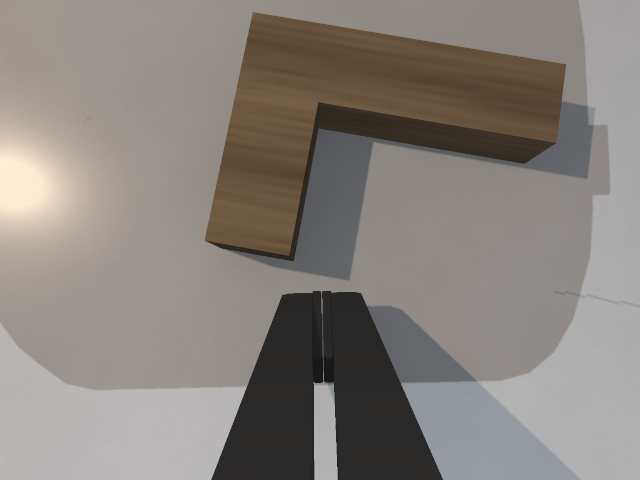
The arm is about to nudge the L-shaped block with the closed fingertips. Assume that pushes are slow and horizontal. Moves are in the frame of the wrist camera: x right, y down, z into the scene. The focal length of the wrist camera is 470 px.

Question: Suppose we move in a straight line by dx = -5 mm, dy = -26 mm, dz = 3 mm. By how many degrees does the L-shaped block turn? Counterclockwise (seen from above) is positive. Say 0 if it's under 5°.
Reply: -14

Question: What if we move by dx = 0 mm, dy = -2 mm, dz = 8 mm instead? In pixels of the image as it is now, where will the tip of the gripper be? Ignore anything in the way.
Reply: [323, 291]
